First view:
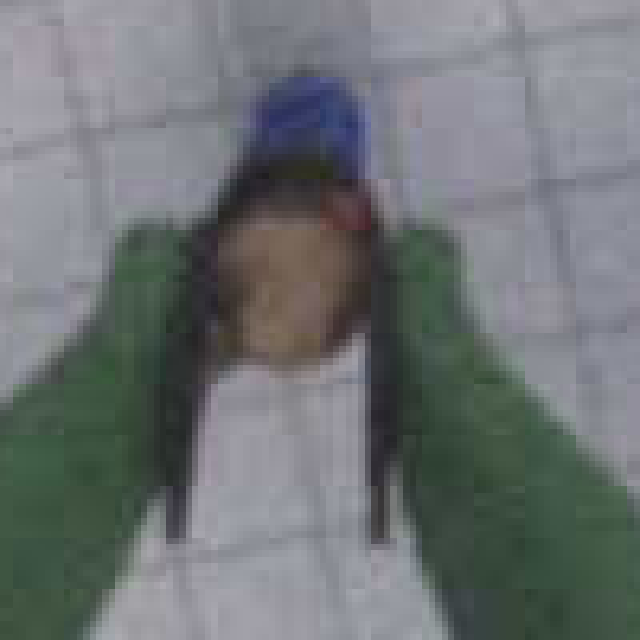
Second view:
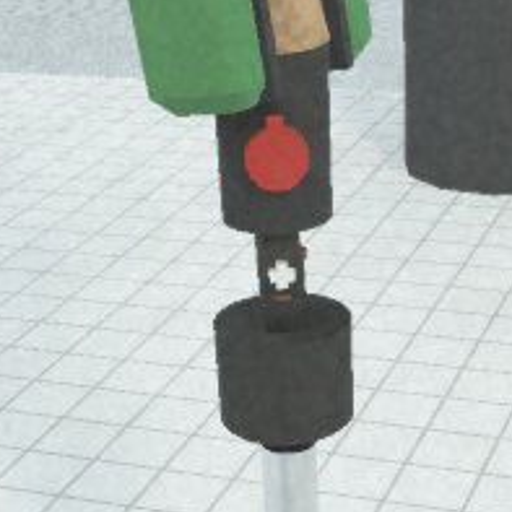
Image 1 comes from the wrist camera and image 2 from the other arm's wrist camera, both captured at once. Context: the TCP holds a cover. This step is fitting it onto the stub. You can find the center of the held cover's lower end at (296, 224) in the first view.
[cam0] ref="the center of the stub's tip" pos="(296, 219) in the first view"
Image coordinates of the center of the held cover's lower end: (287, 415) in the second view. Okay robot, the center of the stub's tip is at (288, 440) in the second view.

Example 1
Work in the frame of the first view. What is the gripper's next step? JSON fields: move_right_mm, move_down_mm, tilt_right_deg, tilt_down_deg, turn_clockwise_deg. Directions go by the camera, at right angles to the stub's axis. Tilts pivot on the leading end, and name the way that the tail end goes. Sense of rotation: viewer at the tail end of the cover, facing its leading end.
{"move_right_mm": 0.0, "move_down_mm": 0.0, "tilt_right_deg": 0, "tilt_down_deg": 0, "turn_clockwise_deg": 0}
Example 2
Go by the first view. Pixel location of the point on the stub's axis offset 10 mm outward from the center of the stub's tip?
(295, 234)
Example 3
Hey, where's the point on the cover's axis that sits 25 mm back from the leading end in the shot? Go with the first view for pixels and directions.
(291, 264)
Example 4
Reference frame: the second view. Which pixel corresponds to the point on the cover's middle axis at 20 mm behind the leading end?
(278, 243)
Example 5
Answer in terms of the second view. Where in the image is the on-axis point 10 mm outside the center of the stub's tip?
(284, 359)
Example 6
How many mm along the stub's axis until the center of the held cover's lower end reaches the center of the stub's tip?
3.2 mm
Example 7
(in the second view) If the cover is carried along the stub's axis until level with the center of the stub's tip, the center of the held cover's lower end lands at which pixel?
(288, 440)
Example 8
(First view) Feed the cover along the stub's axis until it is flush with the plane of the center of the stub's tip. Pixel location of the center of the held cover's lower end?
(296, 219)
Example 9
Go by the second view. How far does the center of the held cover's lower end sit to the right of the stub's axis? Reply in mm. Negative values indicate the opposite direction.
0.0
